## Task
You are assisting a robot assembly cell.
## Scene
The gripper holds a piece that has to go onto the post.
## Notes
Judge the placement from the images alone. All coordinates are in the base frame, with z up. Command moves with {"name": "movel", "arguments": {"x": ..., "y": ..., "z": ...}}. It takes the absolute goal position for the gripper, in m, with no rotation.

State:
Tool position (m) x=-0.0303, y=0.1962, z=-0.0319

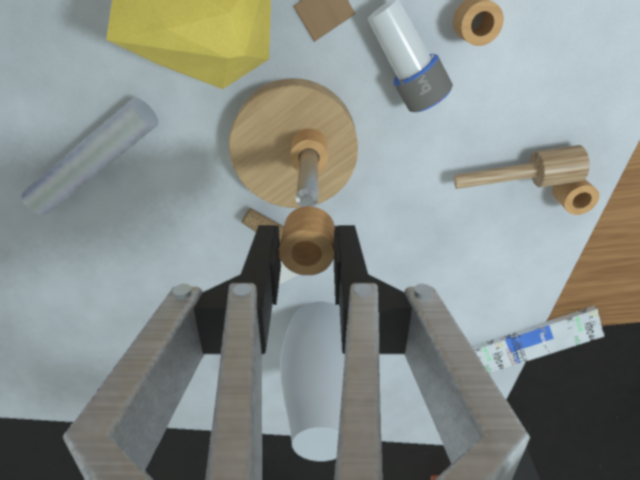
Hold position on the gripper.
{"name": "movel", "arguments": {"x": -0.0303, "y": 0.1962, "z": -0.0319}}
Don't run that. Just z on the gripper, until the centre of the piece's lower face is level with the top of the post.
{"name": "movel", "arguments": {"x": -0.0303, "y": 0.1962, "z": -0.0523}}
